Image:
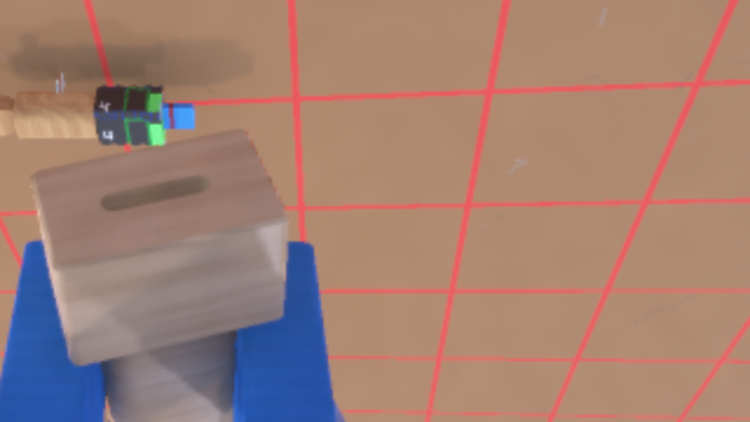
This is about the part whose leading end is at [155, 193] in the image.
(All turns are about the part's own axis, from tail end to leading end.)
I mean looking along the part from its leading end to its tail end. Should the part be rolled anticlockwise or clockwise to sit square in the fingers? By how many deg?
16° clockwise
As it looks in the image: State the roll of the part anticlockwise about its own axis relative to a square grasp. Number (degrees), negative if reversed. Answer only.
16
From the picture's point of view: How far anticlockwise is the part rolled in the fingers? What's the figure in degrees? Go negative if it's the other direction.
16
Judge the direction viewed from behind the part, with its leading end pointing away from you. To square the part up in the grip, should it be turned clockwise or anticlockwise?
anticlockwise
